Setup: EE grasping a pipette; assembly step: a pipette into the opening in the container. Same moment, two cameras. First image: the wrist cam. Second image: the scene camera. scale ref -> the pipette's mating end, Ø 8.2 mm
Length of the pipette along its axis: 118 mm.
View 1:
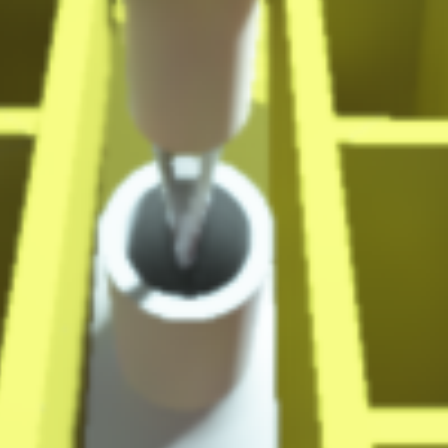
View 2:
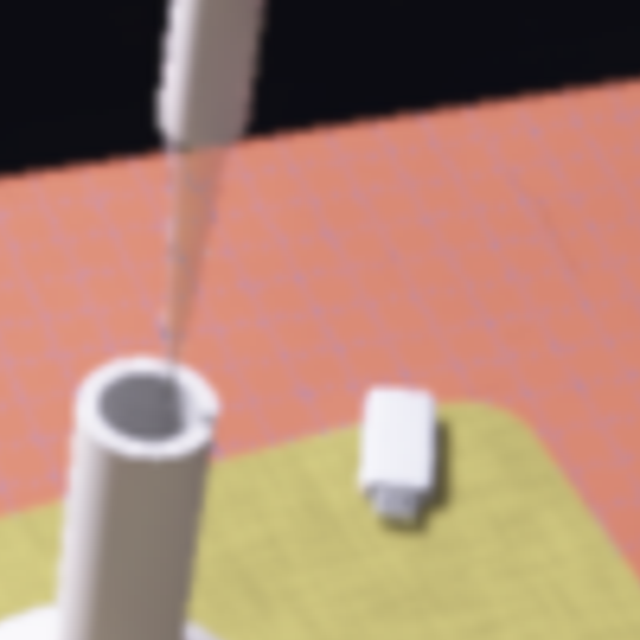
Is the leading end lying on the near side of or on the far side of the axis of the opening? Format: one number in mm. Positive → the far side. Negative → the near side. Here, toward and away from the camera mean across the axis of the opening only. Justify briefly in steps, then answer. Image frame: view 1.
View 1: leading end at (185, 260), opening at (187, 237)
View 2: leading end at (167, 402), opening at (148, 407)
Let g be the gap along the axis, d the offset away from view 1's camera, and s the offset to the right in view 1
s ≈ -0.2 mm
In view 1 it looks -2.8 mm out along the axis: 0.3 g + 0.95 d = -2.8
In view 2 it looks 1.0 mm out along the axis: 0.73 g - 0.35 d + 0.59 s = 1.0
Solving: g = 0.1 mm, d = -3.0 mm
=> -3.0
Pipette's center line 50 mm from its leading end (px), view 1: (188, 99)
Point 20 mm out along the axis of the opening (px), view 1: (189, 180)
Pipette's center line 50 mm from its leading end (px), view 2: (202, 124)
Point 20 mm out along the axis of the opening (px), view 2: (161, 301)
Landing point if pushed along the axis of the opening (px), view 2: (167, 402)
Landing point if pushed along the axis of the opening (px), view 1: (185, 261)
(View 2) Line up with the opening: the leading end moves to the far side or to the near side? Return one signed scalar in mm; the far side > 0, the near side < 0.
-1.4
